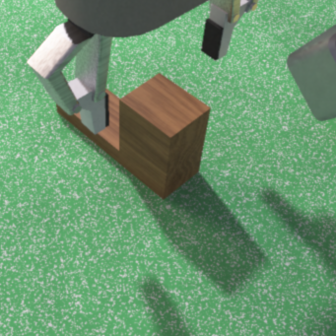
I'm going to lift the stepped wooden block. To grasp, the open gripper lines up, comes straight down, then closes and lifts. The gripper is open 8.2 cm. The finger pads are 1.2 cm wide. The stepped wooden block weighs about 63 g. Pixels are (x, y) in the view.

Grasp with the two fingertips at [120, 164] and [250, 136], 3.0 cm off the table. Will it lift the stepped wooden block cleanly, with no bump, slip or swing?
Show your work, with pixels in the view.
Way in: clear.
The fingers overlap it by 2.8 cm from their tips.
They meet a corner or a slope.
That's too steep for friction to hold.
Answer: No.
